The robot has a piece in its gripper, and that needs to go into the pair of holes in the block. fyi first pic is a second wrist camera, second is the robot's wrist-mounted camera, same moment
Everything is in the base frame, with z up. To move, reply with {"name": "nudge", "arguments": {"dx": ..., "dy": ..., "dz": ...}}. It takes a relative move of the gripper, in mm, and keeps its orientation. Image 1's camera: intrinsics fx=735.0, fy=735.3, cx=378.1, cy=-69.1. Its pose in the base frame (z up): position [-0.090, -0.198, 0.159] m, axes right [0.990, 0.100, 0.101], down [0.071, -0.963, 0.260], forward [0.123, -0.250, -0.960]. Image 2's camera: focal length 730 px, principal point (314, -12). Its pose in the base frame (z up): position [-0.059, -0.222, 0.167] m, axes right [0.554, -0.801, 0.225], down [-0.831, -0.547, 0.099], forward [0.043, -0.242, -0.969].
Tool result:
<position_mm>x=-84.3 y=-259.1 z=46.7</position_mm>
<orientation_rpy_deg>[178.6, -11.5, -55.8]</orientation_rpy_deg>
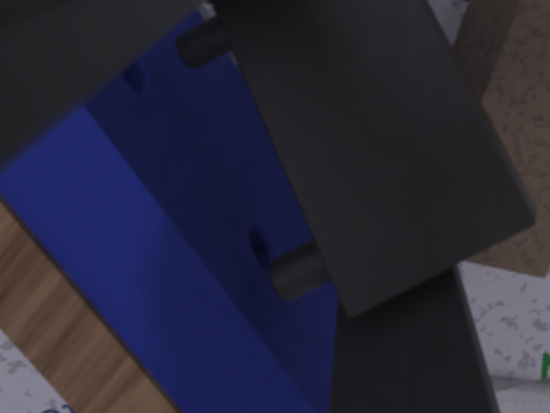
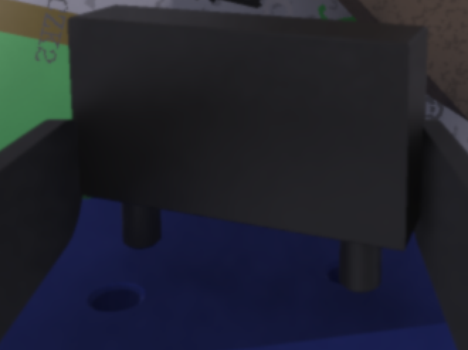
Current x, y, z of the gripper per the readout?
x=-84.3 y=-259.1 z=46.7

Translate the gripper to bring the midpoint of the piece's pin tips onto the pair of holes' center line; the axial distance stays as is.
{"name": "nudge", "arguments": {"dx": -0.6, "dy": 0.9, "dz": -2.7}}
